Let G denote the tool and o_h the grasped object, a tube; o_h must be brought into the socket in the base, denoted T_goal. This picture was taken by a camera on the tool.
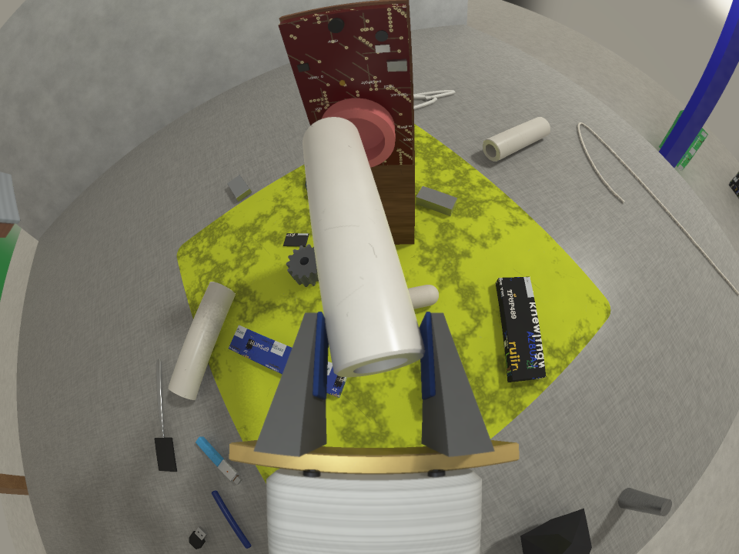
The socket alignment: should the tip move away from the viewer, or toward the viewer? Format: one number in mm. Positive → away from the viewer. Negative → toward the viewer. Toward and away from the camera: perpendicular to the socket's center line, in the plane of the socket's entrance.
+6

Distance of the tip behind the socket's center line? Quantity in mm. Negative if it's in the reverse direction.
-6

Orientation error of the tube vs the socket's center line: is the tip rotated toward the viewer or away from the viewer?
Away

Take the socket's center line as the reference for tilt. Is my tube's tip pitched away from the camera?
Yes.
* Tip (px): (331, 140)
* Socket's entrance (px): (355, 141)
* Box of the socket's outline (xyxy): [326, 118, 385, 162]
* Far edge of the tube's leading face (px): (328, 162)
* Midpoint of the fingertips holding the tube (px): (374, 320)
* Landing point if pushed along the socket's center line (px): (333, 130)
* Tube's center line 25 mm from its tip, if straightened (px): (324, 170)
